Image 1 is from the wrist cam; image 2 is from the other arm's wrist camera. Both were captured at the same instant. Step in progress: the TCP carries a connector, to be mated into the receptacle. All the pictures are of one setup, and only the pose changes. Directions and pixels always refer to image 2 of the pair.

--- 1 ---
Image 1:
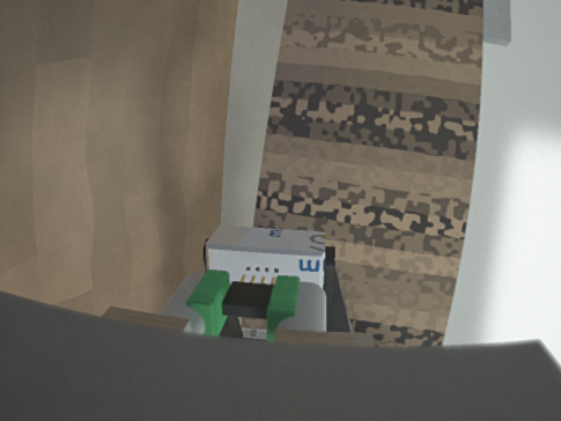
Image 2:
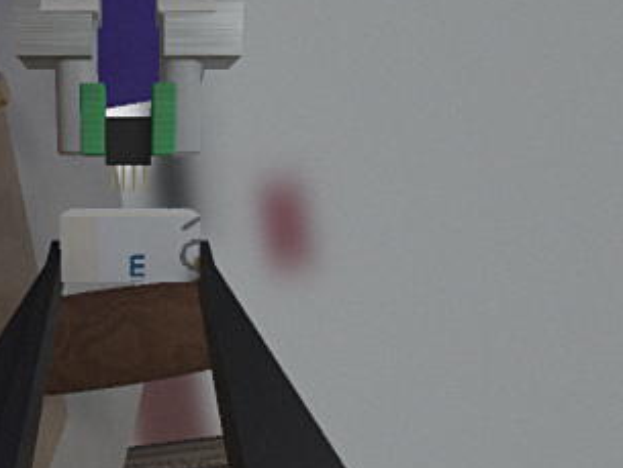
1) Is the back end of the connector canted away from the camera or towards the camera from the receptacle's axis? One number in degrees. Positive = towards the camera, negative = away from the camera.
0

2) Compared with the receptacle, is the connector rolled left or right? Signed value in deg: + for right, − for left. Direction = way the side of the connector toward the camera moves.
0

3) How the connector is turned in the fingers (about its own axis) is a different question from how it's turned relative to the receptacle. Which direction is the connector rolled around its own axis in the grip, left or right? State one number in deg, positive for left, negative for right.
0

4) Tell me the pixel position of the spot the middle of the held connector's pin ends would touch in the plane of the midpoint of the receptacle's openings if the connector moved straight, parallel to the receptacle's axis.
(128, 209)

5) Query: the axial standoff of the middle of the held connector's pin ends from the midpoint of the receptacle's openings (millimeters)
6.3 mm

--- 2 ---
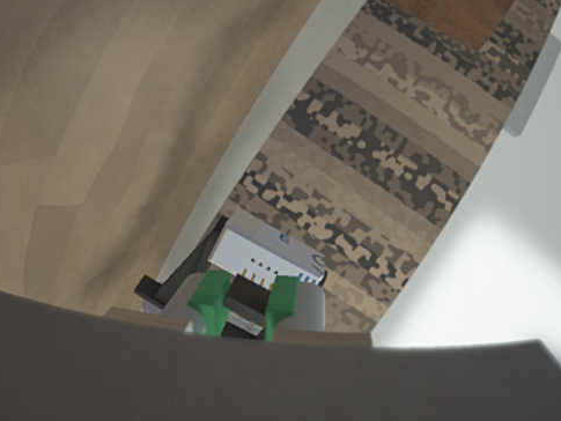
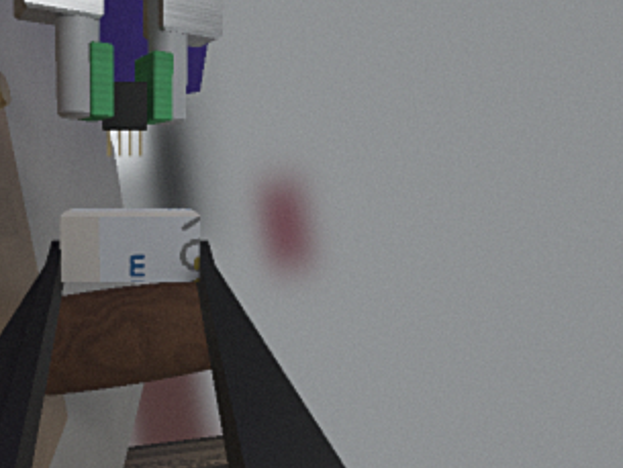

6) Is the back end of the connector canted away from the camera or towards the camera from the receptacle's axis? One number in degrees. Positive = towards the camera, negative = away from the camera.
0

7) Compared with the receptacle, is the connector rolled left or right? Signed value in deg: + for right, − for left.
0

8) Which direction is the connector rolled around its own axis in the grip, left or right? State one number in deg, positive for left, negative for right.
27

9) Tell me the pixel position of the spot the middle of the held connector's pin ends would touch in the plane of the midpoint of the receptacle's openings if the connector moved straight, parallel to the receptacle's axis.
(124, 208)

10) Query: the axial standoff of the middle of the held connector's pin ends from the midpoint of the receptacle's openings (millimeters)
17.9 mm

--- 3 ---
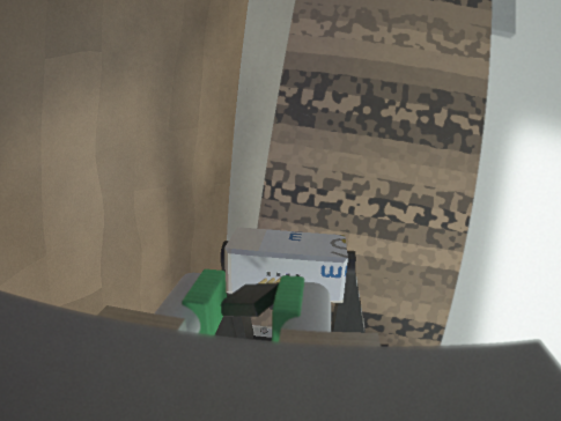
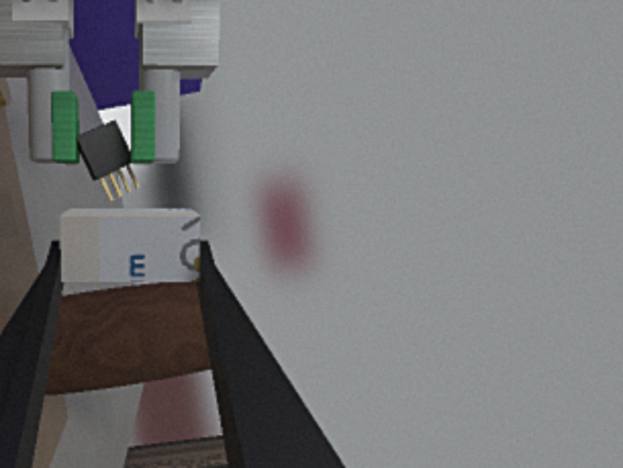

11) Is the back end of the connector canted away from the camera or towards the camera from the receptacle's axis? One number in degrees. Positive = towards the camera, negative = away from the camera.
1

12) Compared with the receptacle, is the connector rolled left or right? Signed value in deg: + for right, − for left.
22

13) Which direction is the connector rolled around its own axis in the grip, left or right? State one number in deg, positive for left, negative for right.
-21

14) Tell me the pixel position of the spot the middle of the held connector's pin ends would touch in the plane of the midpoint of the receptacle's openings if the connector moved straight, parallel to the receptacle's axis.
(125, 209)

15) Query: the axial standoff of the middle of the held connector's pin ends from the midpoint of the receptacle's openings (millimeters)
5.1 mm

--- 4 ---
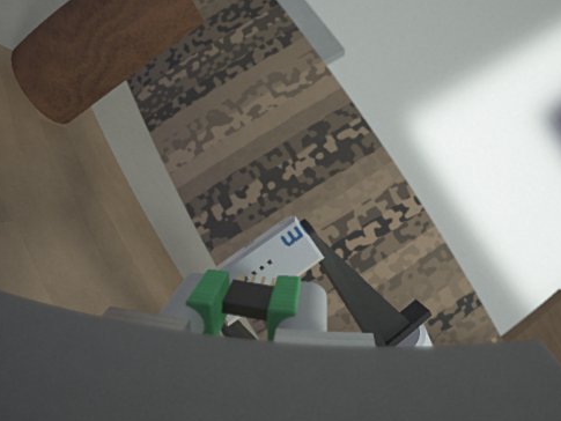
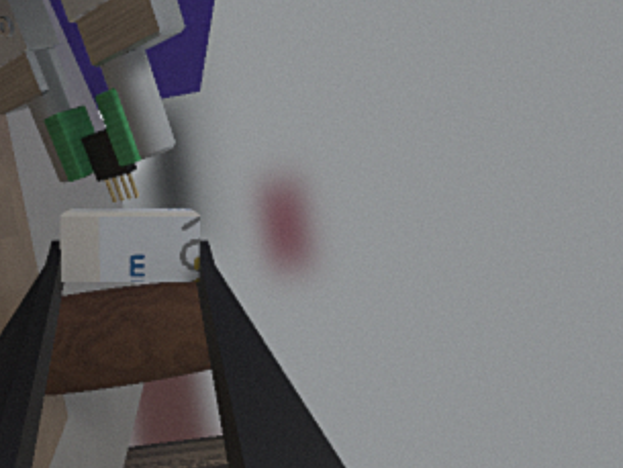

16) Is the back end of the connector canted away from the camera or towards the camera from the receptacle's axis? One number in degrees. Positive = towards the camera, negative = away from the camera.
7

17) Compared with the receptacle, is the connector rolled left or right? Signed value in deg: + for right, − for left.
-42

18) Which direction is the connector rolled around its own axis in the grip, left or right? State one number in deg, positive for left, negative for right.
6

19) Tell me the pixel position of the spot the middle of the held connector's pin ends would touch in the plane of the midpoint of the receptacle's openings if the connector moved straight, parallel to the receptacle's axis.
(126, 209)

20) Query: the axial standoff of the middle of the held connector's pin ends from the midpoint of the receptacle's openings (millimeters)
3.4 mm
